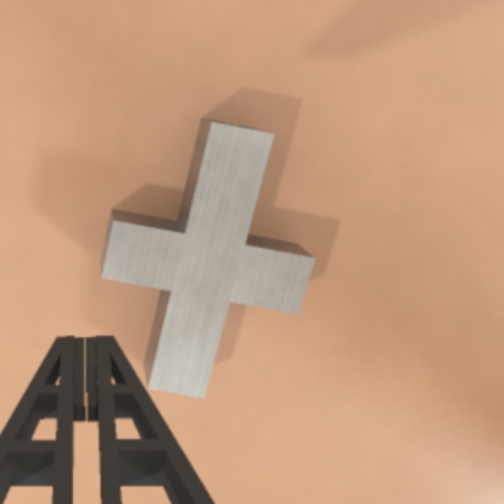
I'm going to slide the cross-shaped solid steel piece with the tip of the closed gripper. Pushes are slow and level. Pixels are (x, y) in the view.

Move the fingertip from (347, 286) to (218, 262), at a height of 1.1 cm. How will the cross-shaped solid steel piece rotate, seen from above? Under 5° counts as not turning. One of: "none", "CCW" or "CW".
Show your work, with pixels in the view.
In the view, it goes mostly left.
The center of mass is at (202, 260).
The push's line passes through the center of mass.
Pushing left, through the center of mass, slides it with almost no turn.
Answer: none
